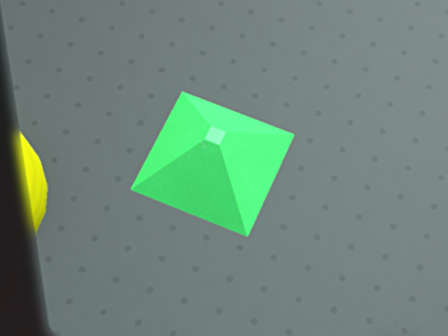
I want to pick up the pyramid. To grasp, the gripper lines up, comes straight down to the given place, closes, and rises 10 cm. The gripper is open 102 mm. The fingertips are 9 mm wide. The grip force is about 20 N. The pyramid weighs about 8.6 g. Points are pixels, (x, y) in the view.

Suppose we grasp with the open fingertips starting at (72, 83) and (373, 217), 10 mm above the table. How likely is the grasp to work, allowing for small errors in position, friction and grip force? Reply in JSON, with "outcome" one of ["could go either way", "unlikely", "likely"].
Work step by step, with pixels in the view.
Way in: clear.
The fingers overlap it by 6 mm from their tips.
They meet a corner or a slope.
That's too steep for friction to hold.
Answer: {"outcome": "unlikely"}
